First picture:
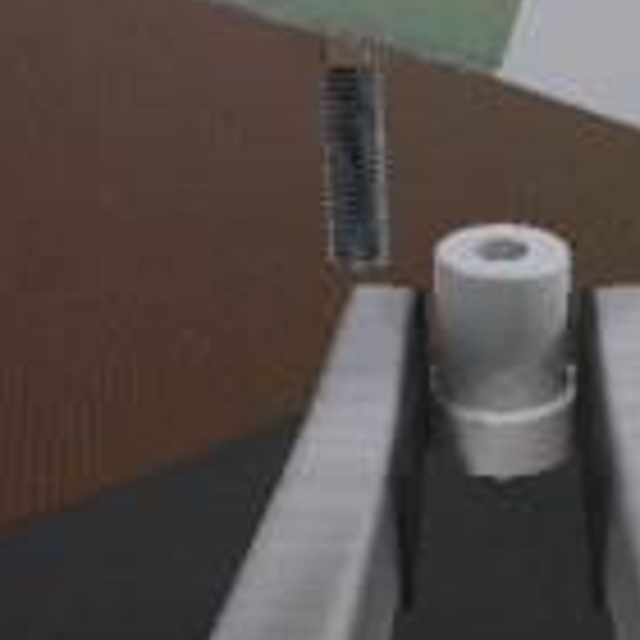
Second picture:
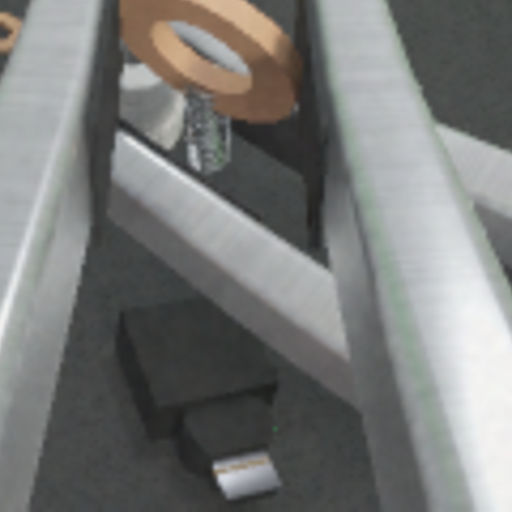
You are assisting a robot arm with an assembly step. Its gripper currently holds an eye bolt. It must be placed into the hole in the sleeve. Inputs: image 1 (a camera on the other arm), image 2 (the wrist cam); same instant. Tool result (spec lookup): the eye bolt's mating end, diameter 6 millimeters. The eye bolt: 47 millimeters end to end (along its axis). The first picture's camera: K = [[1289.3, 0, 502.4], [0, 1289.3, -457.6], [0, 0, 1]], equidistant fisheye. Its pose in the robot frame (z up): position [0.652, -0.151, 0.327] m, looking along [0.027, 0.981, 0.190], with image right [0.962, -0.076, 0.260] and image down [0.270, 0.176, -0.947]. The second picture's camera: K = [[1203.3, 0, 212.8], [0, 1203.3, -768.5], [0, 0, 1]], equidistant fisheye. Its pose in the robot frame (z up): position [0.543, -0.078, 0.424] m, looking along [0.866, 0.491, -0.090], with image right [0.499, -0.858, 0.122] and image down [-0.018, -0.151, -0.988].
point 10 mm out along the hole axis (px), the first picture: (500, 174)
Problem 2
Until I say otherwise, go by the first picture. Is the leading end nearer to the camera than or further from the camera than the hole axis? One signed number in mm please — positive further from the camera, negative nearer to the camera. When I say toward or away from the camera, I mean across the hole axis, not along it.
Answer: -23.7
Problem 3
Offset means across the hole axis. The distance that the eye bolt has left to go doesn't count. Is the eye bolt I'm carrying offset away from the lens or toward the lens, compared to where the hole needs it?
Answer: It's offset toward the lens.
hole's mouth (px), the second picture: (131, 49)
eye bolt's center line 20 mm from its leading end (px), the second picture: (207, 97)
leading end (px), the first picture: (359, 257)
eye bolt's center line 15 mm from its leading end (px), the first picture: (353, 117)
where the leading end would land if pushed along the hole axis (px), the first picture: (363, 348)
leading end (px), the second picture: (207, 156)
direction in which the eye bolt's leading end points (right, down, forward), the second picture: [-0.01, 0.94, 0.35]
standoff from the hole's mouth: 10.7 mm
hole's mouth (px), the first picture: (501, 249)
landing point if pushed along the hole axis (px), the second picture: (204, 182)
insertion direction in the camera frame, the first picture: [0.01, 0.99, -0.10]
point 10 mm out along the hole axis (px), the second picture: (131, 20)
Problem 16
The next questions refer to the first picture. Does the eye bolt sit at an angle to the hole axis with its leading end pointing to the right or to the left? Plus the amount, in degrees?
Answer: 1 degree right
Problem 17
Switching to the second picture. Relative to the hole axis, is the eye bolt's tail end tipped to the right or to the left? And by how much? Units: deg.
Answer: 2 degrees left
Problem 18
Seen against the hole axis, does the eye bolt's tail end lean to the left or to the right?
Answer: left
